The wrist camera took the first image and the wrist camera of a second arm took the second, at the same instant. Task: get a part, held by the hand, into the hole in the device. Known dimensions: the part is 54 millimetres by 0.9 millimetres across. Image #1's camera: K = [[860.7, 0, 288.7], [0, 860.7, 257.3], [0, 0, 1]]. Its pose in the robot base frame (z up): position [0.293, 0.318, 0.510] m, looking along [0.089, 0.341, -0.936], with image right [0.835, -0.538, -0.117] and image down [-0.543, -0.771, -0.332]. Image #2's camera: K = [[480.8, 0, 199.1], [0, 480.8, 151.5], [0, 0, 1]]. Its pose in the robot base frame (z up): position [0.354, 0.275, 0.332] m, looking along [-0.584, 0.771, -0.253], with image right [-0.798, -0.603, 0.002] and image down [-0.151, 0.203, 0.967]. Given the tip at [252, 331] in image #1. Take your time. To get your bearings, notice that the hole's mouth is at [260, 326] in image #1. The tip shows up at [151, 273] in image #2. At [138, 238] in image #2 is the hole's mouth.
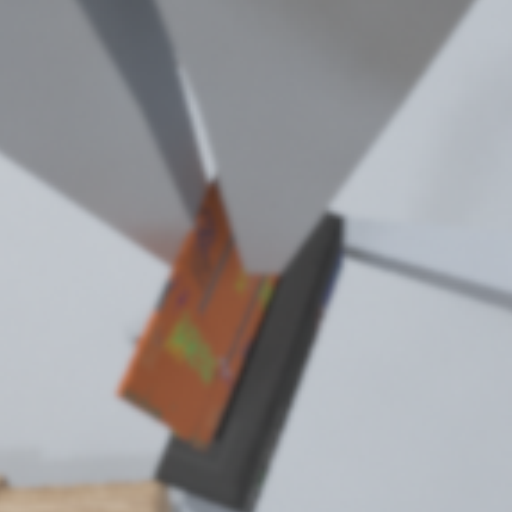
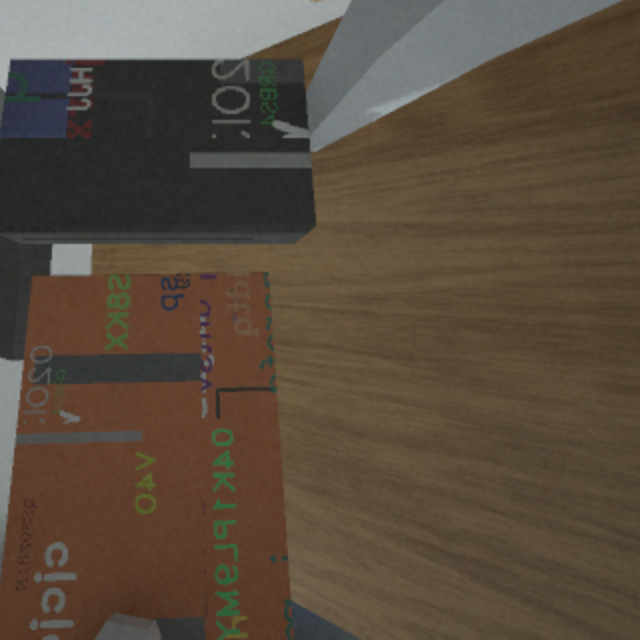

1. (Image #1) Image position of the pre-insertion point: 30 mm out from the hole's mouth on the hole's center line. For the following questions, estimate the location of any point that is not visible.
[249, 289]
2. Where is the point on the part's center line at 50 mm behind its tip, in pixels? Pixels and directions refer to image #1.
[234, 269]
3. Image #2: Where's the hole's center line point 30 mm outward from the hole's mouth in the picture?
[132, 378]
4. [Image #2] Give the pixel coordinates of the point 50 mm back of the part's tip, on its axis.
[147, 539]
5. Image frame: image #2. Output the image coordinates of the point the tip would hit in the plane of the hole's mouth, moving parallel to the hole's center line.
[153, 238]
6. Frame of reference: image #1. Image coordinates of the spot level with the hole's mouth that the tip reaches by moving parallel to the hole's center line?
[255, 339]
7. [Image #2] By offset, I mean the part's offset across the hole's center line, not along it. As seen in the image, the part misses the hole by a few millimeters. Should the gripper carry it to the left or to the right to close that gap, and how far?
To the left, 3.4 mm
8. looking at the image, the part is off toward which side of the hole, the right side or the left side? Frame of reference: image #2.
the right side
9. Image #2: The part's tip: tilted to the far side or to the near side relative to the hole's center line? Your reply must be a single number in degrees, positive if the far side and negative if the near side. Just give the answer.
2
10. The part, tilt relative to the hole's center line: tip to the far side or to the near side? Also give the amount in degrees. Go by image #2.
Far side, 2°
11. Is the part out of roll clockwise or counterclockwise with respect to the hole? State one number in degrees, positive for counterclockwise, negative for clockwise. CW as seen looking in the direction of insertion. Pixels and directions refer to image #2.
-2
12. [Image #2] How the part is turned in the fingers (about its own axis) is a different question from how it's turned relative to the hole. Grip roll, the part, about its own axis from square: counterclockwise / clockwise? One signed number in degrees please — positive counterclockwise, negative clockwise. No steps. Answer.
-22
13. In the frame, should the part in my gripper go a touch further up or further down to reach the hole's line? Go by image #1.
up
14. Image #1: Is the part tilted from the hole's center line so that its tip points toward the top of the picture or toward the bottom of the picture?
Up
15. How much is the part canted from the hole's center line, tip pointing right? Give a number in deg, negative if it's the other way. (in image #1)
-1
